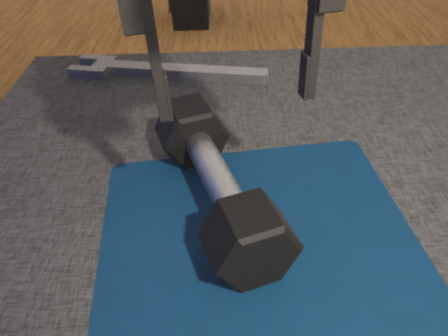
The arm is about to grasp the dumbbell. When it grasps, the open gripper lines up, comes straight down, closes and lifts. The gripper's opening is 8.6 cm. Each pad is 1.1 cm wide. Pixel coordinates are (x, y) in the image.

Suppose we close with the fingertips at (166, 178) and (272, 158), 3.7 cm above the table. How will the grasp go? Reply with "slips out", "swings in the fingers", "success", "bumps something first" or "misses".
slips out
